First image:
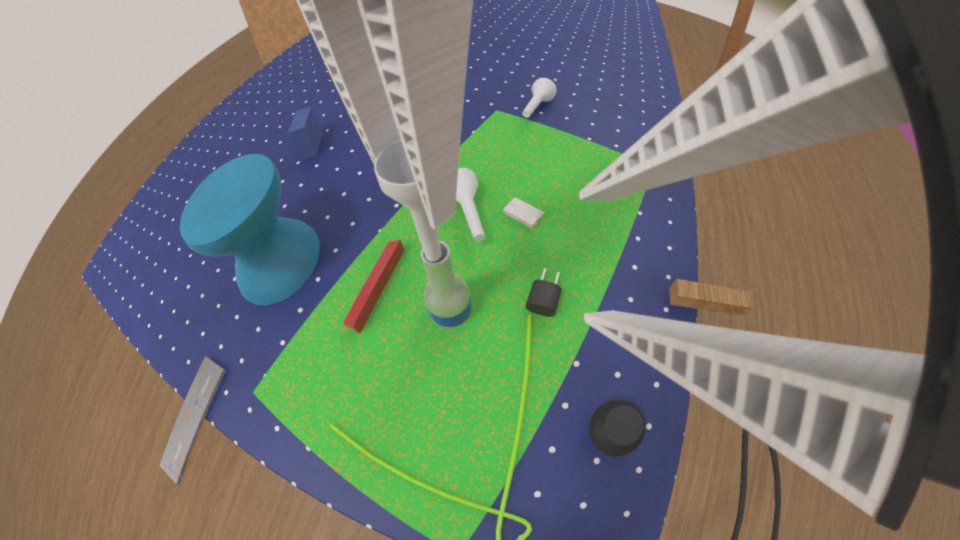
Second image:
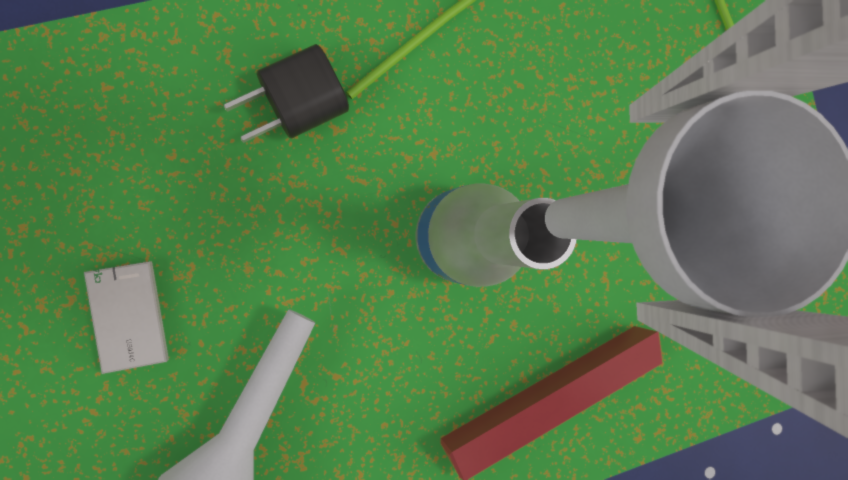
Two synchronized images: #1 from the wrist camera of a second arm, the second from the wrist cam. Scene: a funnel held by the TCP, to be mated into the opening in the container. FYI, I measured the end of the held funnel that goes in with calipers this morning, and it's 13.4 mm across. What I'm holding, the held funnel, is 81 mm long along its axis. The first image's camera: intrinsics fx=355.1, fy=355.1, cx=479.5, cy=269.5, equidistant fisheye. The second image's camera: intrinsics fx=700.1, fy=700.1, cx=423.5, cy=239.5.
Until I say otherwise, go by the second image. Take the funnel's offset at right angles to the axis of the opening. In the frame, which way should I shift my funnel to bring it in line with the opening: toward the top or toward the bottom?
bottom
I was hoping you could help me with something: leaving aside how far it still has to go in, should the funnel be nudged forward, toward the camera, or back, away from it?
forward
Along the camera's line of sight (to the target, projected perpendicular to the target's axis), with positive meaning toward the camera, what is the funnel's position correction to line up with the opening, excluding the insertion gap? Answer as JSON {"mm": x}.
{"mm": 4}
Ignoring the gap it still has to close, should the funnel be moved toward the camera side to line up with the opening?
Yes
